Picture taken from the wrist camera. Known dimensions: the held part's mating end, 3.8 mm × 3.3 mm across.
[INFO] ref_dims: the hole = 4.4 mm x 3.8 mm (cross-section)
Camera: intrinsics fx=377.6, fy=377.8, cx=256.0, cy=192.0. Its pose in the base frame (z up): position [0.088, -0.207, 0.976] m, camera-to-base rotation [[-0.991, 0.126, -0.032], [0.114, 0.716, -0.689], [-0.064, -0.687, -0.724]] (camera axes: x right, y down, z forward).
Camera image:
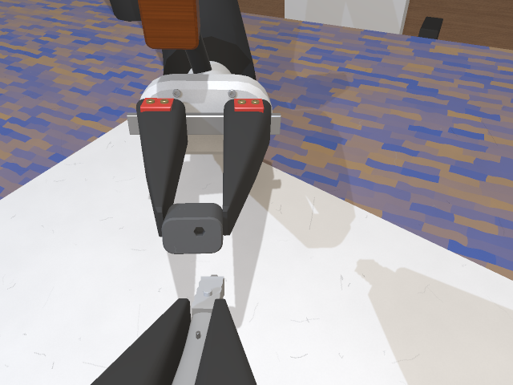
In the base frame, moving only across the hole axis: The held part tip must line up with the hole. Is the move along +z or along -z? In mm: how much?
+z, 6.9 mm
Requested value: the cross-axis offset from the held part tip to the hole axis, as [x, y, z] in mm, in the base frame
[5.5, -3.5, 6.9]
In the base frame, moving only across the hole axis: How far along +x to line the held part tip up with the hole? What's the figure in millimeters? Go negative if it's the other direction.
5.5
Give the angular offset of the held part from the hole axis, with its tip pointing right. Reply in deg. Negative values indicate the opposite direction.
5
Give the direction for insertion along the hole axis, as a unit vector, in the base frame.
[0.00, -0.89, -0.45]
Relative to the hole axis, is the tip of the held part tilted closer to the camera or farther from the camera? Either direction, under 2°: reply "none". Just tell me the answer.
Farther
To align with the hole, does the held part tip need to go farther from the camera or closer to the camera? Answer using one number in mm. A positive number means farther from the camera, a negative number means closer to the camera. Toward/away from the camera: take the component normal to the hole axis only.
-6.1
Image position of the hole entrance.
(199, 231)
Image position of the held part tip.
(214, 278)
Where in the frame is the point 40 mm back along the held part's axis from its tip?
(193, 361)
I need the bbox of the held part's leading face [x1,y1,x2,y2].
[209, 274, 219, 283]
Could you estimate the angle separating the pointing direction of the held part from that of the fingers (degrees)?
0°
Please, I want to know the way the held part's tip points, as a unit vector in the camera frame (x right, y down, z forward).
[0.01, -0.27, 0.96]
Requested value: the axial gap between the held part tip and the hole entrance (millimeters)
22.6 mm
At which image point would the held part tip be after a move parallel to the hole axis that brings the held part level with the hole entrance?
(216, 247)
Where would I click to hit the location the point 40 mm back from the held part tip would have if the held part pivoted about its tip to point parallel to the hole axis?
(209, 369)
